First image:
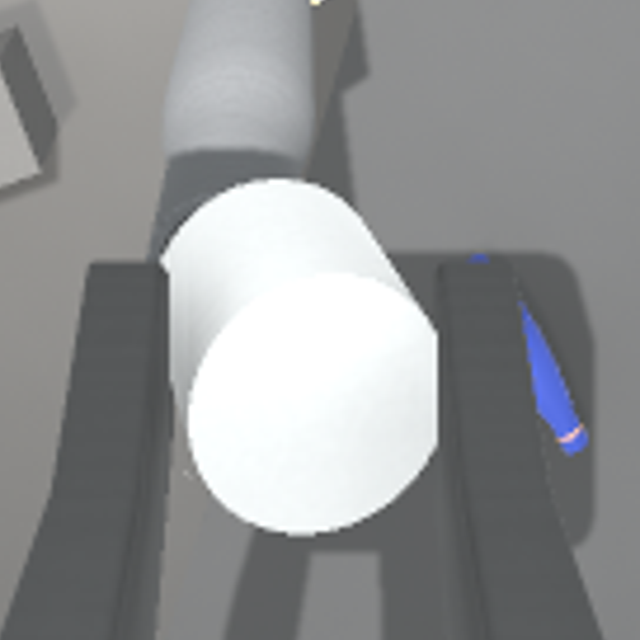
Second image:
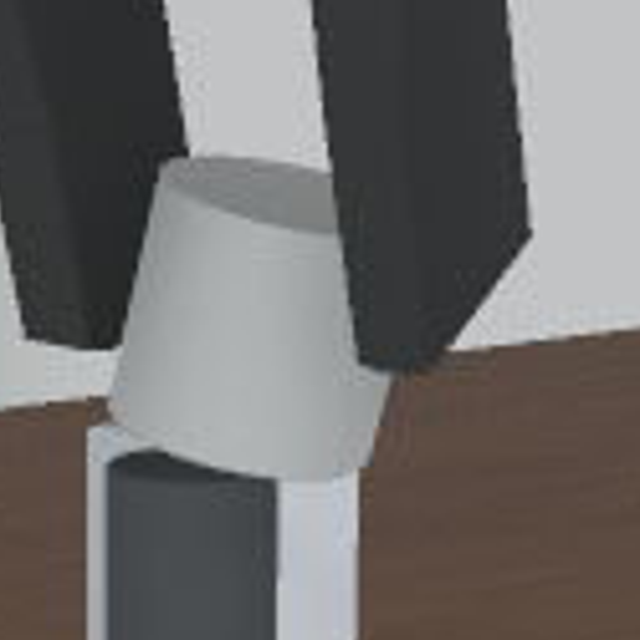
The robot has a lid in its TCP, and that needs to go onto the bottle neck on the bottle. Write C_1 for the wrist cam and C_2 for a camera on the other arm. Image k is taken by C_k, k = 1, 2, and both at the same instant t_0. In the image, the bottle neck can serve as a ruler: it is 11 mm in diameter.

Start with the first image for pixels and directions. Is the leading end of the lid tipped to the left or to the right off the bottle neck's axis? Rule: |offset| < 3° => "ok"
left
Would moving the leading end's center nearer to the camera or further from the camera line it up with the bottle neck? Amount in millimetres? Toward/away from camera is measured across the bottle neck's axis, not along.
nearer, 0.3 mm
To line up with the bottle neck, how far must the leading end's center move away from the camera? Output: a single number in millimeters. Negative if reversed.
-0.3
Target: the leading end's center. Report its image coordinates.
[267, 290]
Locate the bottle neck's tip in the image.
[221, 267]
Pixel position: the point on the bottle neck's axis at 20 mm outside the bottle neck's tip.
[204, 416]
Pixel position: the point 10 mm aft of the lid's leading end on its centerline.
[300, 360]
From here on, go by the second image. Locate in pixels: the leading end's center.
[237, 433]
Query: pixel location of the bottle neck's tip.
[191, 463]
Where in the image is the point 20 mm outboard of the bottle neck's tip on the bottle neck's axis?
[194, 149]
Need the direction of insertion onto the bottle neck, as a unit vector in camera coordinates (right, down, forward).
[0.04, 0.96, 0.29]
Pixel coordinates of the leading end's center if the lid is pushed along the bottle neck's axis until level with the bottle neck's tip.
[236, 469]
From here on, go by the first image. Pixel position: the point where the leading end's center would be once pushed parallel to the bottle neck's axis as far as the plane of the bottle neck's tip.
[268, 275]
